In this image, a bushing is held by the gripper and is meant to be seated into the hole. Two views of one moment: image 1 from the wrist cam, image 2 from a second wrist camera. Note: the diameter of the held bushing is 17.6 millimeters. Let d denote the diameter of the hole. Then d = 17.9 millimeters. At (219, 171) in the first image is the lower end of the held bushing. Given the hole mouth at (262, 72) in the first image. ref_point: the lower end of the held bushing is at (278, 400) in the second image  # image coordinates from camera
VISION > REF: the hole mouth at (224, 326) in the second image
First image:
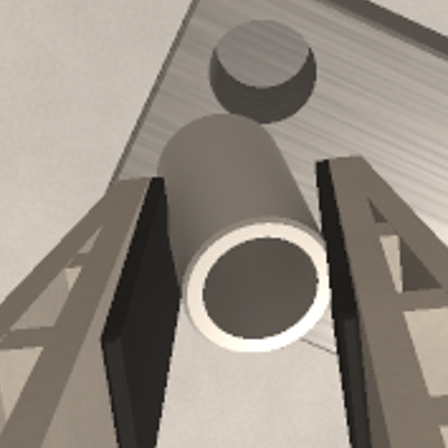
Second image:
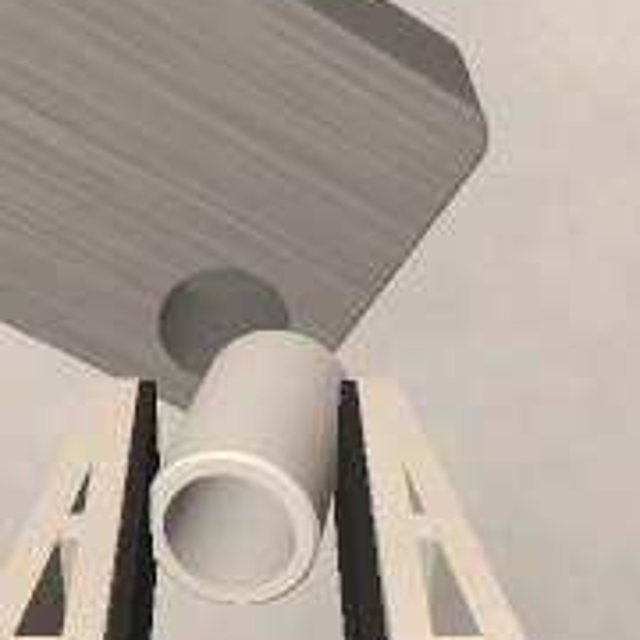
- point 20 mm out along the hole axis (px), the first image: (262, 107)
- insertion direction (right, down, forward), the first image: [0.02, -0.22, 0.98]
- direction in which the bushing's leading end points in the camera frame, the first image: [-0.18, -0.32, 0.93]
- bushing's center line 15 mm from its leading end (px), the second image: (255, 463)
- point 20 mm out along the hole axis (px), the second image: (222, 412)
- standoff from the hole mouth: 26.9 mm
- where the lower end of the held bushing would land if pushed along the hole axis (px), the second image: (275, 284)
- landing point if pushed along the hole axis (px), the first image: (226, 114)
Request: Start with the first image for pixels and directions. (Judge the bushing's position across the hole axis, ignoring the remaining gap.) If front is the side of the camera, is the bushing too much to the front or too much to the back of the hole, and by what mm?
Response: Too much to the back, 7.6 mm.
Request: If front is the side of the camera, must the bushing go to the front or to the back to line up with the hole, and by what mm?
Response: To the front, 7.6 mm.
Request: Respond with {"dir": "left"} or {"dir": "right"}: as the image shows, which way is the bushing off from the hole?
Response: {"dir": "left"}
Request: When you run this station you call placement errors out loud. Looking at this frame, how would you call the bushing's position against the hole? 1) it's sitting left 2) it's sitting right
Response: 1
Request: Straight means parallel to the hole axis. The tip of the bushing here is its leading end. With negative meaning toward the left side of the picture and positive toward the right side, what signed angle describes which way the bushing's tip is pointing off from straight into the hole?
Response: -12°
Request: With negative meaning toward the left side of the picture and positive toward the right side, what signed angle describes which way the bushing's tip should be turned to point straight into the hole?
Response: +12°
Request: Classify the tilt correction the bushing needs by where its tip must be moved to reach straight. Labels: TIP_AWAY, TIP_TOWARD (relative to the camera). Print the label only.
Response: TIP_AWAY
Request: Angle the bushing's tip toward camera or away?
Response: away
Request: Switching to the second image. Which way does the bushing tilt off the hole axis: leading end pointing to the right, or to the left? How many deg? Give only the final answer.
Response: 11 degrees right
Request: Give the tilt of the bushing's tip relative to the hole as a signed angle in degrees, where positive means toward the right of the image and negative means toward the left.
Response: +11°
